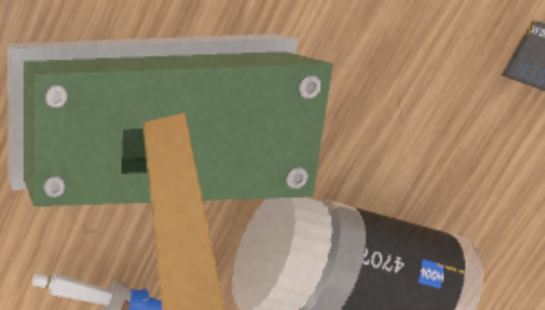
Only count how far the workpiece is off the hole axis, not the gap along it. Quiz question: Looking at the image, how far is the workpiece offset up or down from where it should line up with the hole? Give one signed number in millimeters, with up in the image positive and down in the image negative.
+7.3 mm
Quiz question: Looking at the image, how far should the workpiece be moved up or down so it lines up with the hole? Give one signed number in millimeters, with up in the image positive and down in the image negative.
-7.3 mm
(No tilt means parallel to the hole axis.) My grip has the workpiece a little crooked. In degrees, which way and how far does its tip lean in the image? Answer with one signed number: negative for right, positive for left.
-7°
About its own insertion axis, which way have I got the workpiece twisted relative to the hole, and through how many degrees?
Counterclockwise, through 15 degrees.
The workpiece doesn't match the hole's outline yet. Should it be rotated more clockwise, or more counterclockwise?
It should be rotated more clockwise.
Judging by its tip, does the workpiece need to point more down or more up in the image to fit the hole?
down
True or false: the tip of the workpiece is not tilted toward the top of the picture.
False
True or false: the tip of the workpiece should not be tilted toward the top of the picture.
True
